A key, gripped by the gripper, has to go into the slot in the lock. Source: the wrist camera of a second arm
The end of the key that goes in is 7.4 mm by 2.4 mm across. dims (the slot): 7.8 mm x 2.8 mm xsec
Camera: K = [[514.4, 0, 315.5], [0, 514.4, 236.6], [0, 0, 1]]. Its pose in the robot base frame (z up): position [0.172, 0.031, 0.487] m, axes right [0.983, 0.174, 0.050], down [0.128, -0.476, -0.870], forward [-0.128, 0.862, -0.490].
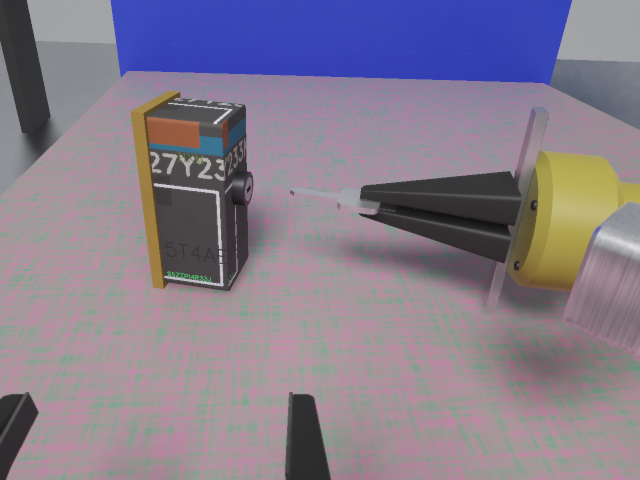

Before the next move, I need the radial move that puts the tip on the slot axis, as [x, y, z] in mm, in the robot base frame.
[0.0, -5.9, 0.8]
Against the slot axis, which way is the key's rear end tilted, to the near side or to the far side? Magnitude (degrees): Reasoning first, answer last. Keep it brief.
If it were straight, the key would be seen about 79° from end-on
It's seen about 76° from end-on
Its rear end leans 79 - 76 = 3° to the near side, so its tip points to the far side
=> Near side, 3°
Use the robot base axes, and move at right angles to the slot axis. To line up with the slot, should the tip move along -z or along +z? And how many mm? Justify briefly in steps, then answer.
Move toward the bottom of the picture ≈ 1.8 mm, along [0.00, -0.42, -0.91]
Move to the far side ≈ -5.7 mm, along [0.00, 0.91, -0.42]
z: 1.8 × -0.91 + -5.7 × -0.42 = 0.8 mm
=> +z, 0.8 mm
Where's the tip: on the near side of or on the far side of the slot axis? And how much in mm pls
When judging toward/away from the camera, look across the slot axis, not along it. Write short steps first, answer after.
Tip at [290, 190], slot at [248, 188]
Gap along the axis ≈ 22.4 mm
Pushed straight in, it lands at [251, 186]
Its miss has a component of 2.7 px to the far side
Scale that way ≈ 0.48 px/mm
Offset = 2.7 / 0.48 = 5.6 mm
=> Far side, 5.6 mm
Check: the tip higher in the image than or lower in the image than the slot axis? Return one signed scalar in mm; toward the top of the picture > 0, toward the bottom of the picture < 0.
1.8
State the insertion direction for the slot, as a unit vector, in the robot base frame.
[-1.00, 0.00, 0.00]
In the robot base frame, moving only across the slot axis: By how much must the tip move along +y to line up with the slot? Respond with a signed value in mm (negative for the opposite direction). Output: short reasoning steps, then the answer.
Move toward the bottom of the picture ≈ 1.8 mm, along [0.00, -0.42, -0.91]
Move to the far side ≈ -5.7 mm, along [0.00, 0.91, -0.42]
y: 1.8 × -0.42 + -5.7 × 0.91 = -5.9 mm
=> -5.9
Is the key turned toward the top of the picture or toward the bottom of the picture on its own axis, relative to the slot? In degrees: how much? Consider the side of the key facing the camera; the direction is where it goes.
Can't tell exactly from this view: somewhere between 16° up and 20° down. I'd look again from closer, or from another side.
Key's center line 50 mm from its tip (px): [380, 204]
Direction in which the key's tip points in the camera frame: [-0.97, -0.16, 0.17]
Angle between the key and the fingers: 5°
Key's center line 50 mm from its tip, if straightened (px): [380, 201]
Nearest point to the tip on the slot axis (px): [288, 193]
